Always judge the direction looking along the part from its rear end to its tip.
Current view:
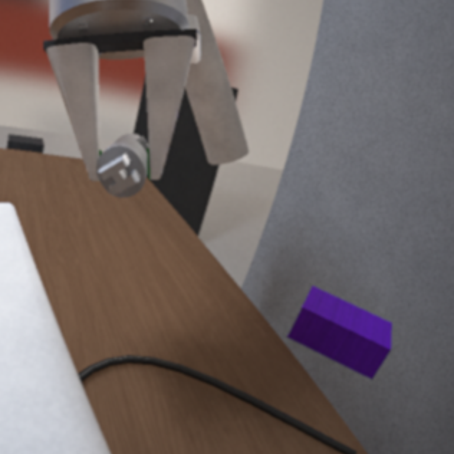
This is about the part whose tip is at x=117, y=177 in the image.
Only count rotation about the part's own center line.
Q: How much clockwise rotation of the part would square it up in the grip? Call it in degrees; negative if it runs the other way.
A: -28
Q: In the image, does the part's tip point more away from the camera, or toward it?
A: toward
